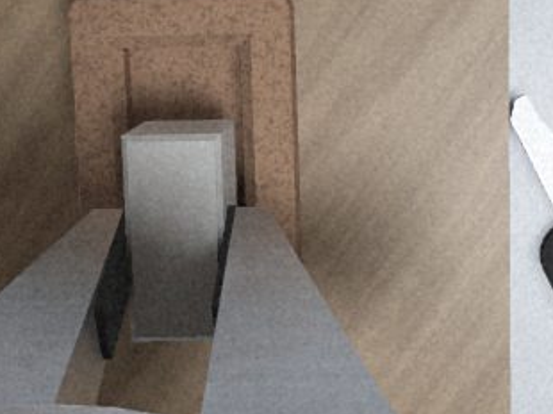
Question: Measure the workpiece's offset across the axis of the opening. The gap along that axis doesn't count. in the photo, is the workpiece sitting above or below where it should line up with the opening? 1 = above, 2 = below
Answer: 2

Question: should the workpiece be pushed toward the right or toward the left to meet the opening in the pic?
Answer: toward the left
